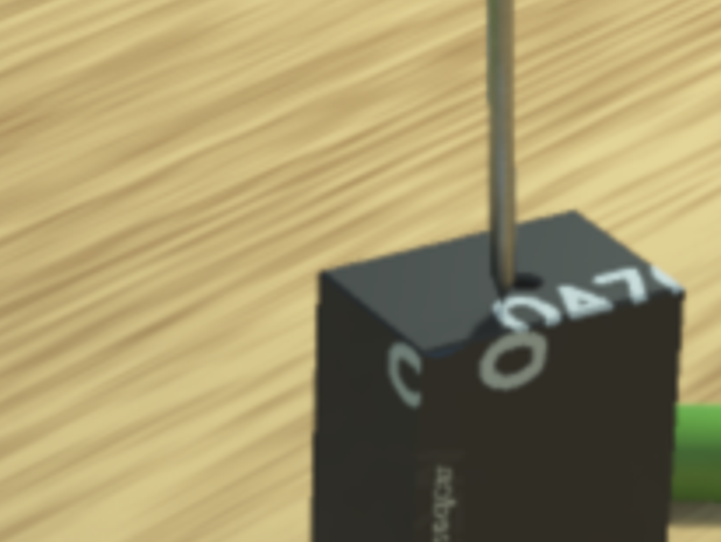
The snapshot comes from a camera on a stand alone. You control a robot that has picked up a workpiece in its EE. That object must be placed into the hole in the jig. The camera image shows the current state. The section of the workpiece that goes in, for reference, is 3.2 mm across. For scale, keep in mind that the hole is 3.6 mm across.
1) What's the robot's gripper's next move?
Tilt the workpiece's rear end 3 degrees to the right and 7 degrees away from the viewer, pivoting on its tip. Move the workpiece 2.4 mm to the right and 6.4 mm away from the viewer. Then guide it straight in.
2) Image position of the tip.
(503, 303)
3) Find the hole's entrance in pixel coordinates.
(524, 281)
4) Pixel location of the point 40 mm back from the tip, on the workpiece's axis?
(500, 16)
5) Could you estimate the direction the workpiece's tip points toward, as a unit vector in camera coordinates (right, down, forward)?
[0.06, 0.82, 0.57]
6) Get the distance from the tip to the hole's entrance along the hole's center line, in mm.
0.2 mm
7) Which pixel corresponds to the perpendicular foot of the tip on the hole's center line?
(524, 280)
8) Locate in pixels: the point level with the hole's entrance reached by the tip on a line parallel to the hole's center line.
(503, 305)
